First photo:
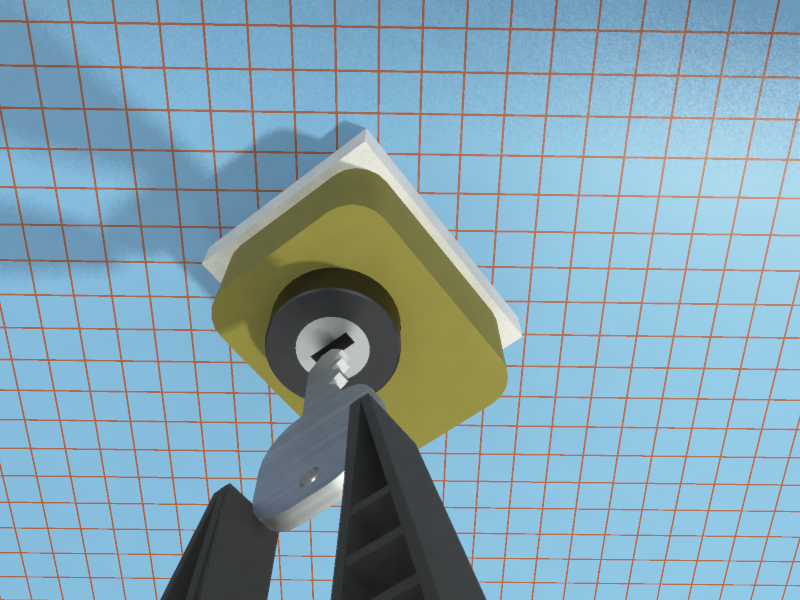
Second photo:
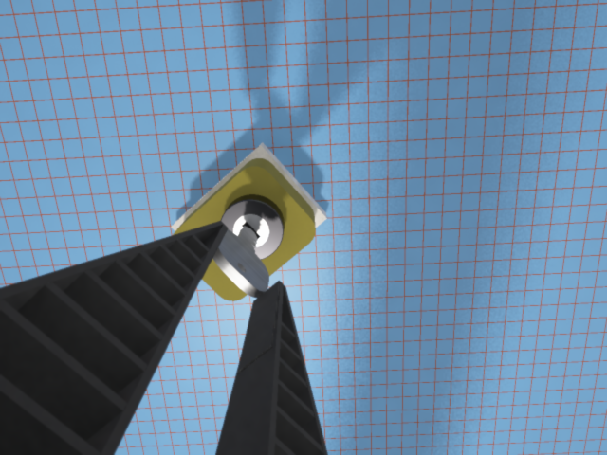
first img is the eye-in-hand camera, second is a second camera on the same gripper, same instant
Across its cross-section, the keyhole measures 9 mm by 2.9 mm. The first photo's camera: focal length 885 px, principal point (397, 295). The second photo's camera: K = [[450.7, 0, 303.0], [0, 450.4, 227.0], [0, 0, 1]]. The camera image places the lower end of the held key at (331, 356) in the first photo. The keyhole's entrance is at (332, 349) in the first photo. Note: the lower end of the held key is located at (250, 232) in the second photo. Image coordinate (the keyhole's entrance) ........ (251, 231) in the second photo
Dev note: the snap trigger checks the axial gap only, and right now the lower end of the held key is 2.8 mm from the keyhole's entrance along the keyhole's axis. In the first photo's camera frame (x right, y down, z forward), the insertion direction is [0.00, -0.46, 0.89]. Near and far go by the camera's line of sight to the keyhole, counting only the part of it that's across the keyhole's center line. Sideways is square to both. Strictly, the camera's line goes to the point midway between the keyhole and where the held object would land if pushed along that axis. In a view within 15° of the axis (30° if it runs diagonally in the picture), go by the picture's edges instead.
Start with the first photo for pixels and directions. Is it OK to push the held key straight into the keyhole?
Yes. It's lined up and straight, so guide it straight in.
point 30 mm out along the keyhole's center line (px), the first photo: (321, 440)
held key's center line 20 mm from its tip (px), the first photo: (324, 415)
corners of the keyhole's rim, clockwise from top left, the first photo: (310, 356), (345, 332), (355, 342), (319, 366)
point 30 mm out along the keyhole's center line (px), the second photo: (241, 257)
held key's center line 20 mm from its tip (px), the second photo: (244, 250)
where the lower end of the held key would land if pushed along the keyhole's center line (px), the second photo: (251, 230)
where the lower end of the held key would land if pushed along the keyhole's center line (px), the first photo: (332, 349)
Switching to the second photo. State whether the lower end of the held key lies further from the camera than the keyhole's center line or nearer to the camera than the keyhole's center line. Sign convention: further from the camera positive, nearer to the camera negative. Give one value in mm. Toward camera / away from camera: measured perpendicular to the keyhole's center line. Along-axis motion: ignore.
-0.1
